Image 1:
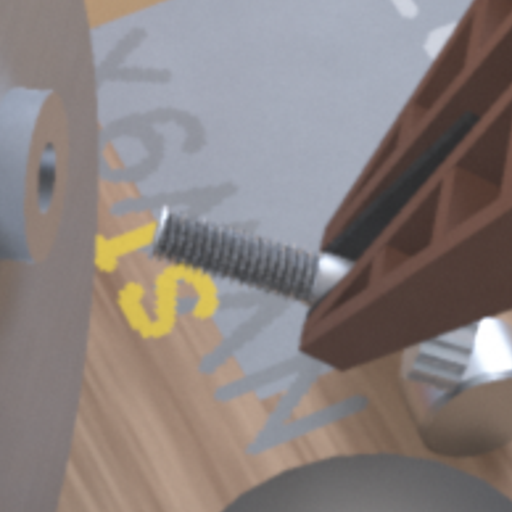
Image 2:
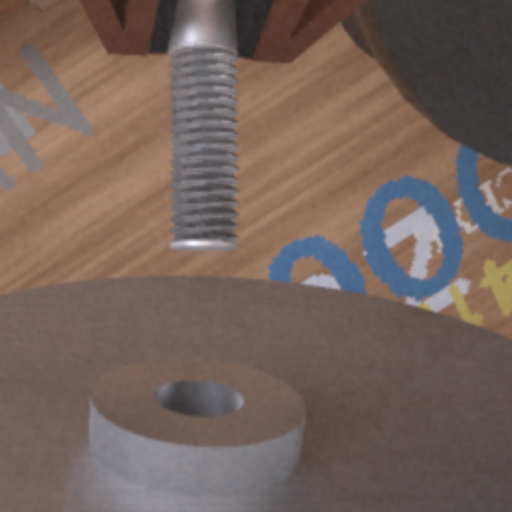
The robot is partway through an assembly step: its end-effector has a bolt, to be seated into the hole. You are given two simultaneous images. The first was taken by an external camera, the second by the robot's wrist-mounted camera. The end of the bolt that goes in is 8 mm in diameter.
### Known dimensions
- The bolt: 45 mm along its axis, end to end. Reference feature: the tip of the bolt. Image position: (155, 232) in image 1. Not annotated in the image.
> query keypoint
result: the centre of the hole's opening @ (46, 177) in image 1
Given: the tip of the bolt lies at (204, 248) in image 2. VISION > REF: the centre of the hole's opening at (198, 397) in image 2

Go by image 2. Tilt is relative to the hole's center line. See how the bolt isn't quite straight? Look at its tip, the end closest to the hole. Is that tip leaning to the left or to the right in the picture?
Right
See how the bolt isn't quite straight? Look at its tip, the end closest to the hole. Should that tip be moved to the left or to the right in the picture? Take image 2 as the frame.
Left
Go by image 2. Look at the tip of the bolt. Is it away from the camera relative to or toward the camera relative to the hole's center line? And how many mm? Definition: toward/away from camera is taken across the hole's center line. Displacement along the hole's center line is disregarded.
Away, 8 mm
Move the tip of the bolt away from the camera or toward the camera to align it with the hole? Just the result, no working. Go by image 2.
Toward
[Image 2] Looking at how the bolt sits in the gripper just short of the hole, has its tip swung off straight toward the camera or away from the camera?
Its tip has swung 18° toward the camera.
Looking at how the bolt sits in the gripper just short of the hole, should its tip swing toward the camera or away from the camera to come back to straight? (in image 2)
Its tip should swing 18° away from the camera.
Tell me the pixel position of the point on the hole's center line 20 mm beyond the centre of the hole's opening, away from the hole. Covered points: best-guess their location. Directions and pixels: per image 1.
(193, 191)
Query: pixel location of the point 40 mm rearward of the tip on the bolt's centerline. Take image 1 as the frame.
(436, 315)
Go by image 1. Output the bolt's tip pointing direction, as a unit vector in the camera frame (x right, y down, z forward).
[-0.95, -0.28, -0.13]
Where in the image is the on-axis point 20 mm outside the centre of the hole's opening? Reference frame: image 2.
(211, 212)
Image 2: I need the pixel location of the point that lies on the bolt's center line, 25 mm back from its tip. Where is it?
(202, 32)
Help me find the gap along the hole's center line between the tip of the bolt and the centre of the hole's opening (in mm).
14 mm
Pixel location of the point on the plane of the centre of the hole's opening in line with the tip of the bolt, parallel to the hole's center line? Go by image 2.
(196, 368)
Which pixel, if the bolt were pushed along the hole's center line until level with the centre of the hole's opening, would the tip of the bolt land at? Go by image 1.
(53, 222)
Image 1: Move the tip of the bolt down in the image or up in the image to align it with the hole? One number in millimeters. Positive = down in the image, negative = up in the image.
-6
